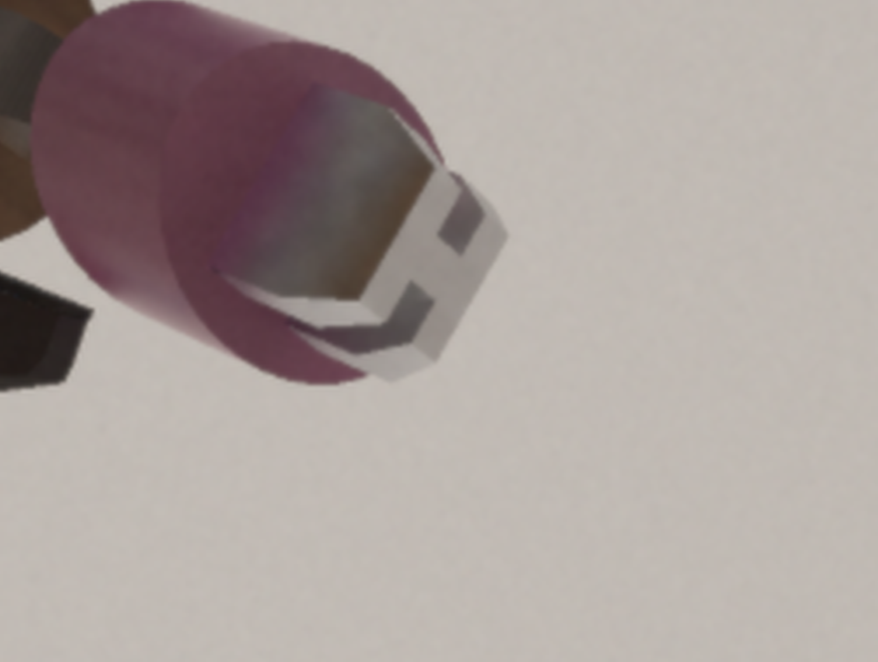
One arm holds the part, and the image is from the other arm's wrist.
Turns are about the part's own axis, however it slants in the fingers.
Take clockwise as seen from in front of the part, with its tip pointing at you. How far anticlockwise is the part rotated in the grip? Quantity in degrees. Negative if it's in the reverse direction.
-14.2
